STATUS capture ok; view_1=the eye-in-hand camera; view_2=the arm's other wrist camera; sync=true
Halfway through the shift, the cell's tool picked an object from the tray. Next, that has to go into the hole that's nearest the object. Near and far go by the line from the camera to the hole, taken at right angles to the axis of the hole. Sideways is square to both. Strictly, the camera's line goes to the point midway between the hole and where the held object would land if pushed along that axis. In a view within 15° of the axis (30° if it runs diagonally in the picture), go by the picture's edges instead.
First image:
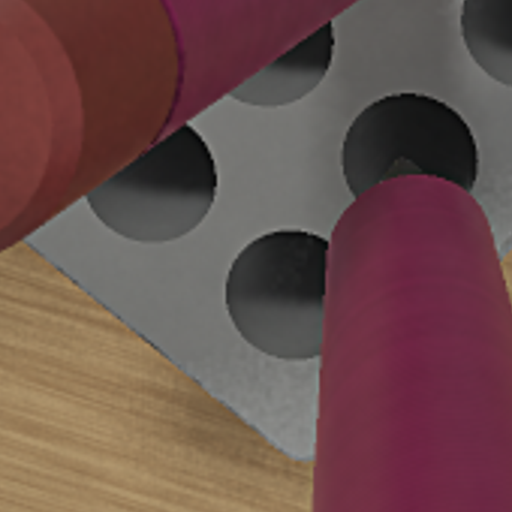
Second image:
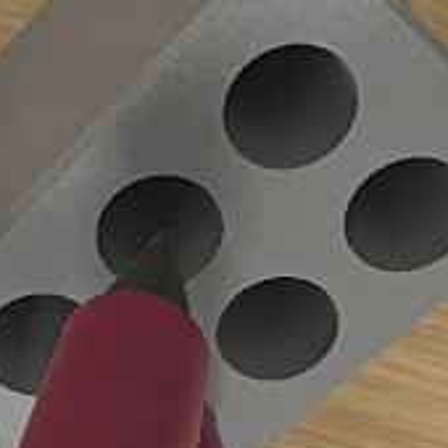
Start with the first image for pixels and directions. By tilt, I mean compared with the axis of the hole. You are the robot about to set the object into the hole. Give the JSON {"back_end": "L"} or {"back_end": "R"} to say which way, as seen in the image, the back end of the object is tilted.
{"back_end": "R"}

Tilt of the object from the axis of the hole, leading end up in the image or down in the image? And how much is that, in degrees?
down, 1°

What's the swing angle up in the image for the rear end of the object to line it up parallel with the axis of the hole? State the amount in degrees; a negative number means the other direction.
-1
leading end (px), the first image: [401, 163]
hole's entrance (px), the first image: [409, 160]
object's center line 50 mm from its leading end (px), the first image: [423, 365]
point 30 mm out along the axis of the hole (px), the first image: [325, 270]
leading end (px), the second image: [167, 232]
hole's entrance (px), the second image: [159, 233]
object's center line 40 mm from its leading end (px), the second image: [113, 431]
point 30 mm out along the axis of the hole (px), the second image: [209, 373]
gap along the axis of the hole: 0.4 mm
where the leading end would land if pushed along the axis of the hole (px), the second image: [166, 231]
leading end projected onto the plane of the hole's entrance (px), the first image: [402, 162]
